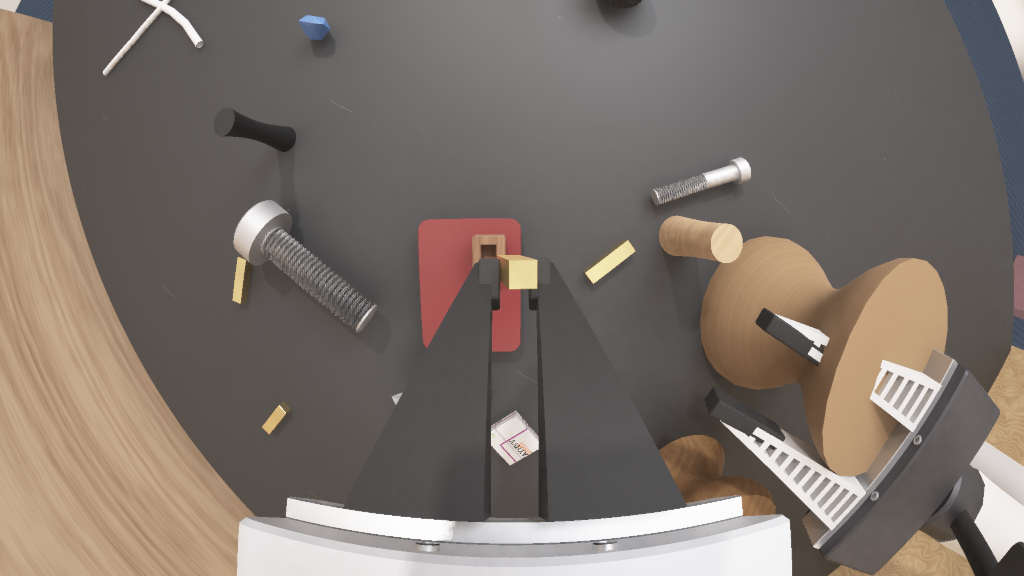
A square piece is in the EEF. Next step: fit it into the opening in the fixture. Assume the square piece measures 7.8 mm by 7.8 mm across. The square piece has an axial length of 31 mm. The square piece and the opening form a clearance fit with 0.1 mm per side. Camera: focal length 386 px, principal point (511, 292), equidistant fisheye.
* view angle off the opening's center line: 6°
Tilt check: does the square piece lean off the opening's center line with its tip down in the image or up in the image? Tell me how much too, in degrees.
down, 3°
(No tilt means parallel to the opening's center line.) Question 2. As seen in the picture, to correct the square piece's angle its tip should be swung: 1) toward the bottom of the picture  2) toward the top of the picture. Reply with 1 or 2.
2
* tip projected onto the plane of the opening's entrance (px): (508, 251)
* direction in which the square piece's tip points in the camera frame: [-0.14, -0.14, 0.98]
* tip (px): (508, 266)
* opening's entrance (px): (488, 252)
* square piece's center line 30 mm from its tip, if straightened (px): (507, 280)
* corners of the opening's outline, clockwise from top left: (480, 244), (496, 244), (496, 260), (480, 260)
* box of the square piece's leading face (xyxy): [496, 255, 519, 277]
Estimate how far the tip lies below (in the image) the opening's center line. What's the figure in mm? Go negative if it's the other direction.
-0.5
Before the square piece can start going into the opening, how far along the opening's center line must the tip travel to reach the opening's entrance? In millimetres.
Hard to tell when looking along the axis: probably 43 to 63 mm. A look from the side would help.
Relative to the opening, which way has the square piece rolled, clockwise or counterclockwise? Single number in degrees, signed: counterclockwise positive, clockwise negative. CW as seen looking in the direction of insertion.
0
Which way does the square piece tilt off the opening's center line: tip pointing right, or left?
left
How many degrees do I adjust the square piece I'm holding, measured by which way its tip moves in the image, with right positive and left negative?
8°
